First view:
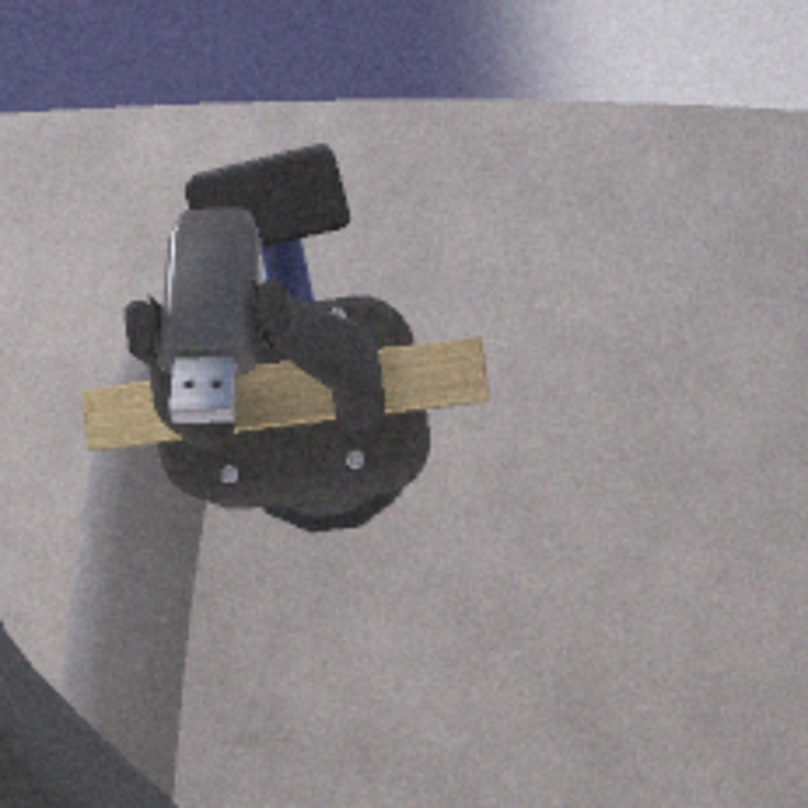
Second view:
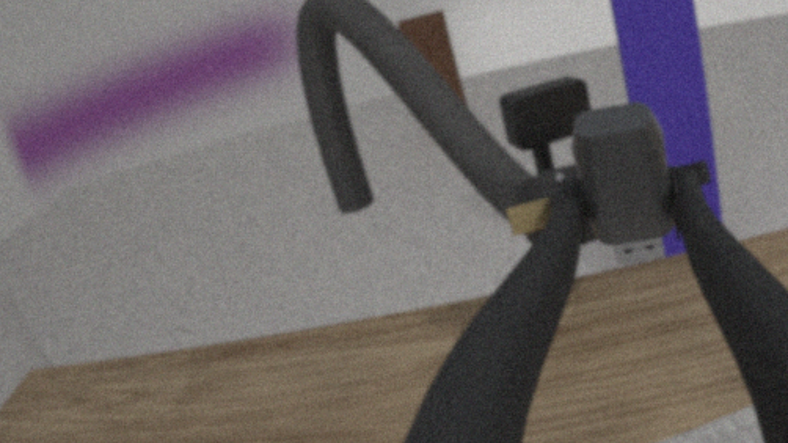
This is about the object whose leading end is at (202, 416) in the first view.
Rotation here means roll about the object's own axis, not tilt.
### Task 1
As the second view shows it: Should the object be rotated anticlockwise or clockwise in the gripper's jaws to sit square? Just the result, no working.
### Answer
clockwise

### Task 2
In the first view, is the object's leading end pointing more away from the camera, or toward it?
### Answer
toward
